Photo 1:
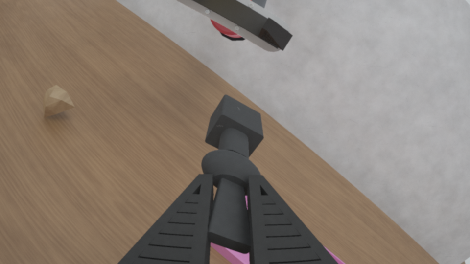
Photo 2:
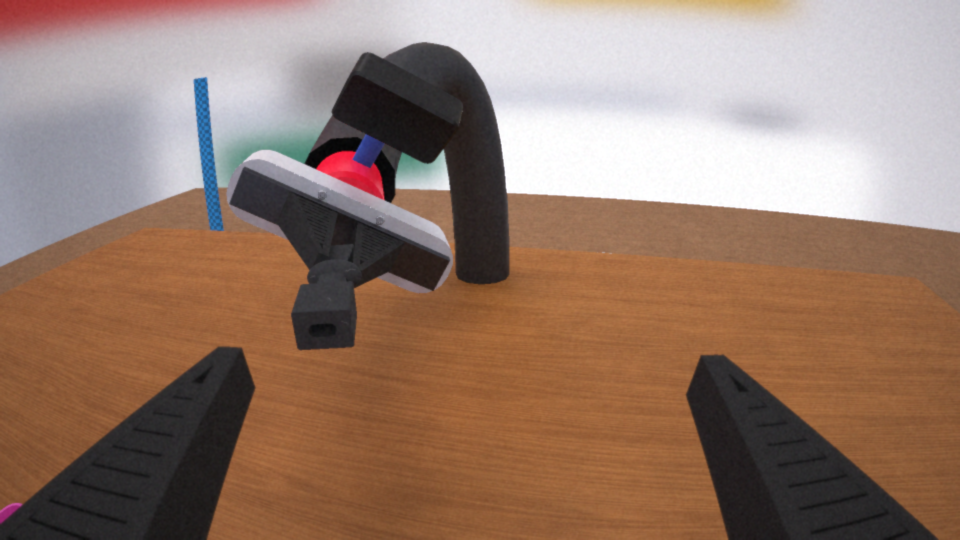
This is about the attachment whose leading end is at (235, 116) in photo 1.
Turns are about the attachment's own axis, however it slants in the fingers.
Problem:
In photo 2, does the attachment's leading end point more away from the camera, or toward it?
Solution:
Toward
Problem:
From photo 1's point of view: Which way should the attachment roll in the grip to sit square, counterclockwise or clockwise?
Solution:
Counterclockwise
